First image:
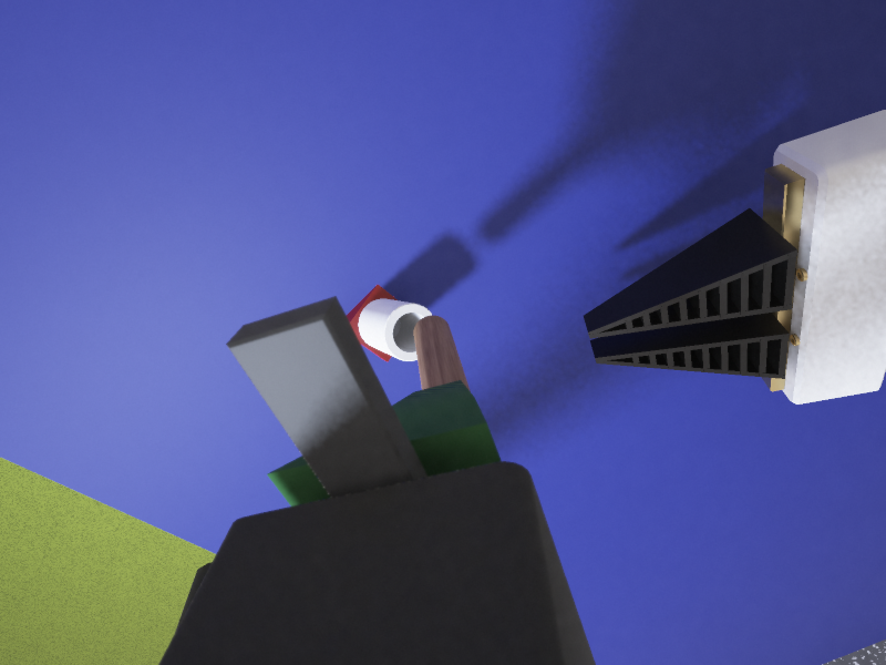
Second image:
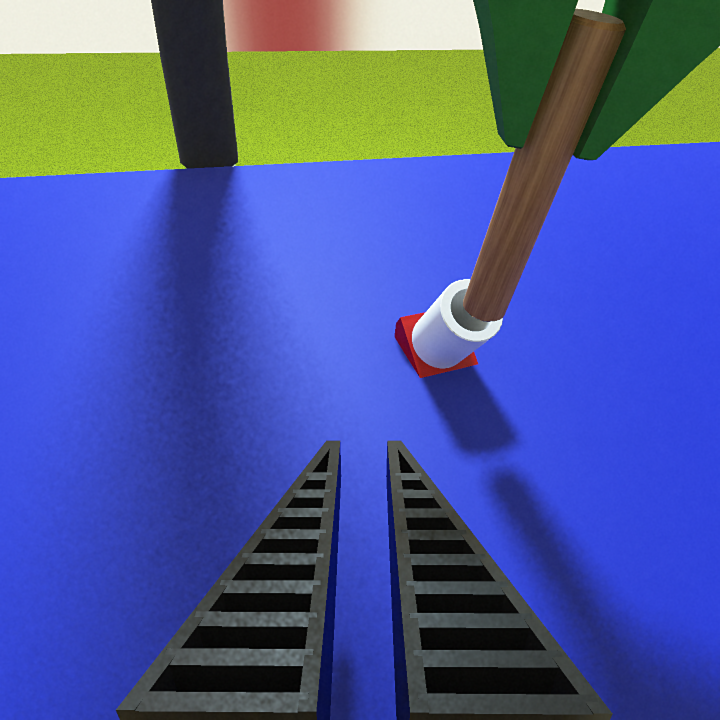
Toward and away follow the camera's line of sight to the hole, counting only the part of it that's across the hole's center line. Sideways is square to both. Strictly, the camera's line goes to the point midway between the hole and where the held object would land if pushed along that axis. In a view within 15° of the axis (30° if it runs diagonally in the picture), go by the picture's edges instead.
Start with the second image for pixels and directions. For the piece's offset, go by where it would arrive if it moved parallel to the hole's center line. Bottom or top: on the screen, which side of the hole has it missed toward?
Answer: bottom
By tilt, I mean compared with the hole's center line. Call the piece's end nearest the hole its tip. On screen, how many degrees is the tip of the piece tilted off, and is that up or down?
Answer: 22°, down
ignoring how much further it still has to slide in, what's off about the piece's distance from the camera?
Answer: it's too close
